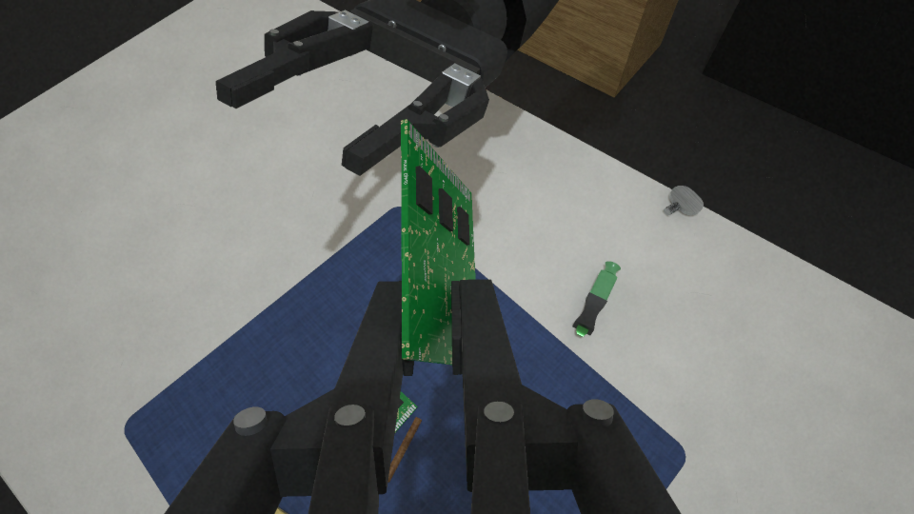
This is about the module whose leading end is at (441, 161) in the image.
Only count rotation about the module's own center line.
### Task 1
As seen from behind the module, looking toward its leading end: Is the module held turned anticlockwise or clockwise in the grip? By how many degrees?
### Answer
anticlockwise, 19.9°
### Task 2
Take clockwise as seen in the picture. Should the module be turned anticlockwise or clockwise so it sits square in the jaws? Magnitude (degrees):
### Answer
clockwise, 19.9°
